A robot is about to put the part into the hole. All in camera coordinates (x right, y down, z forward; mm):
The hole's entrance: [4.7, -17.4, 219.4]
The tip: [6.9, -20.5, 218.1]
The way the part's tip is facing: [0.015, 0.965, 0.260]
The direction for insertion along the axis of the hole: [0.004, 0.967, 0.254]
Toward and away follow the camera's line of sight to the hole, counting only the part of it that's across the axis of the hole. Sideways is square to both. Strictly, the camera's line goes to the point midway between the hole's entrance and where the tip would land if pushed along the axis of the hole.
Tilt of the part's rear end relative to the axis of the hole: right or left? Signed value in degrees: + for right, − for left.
-0.6
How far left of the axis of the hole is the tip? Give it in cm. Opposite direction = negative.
-0.2
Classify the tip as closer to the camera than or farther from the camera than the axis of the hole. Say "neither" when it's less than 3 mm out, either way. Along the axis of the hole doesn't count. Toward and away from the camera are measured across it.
neither
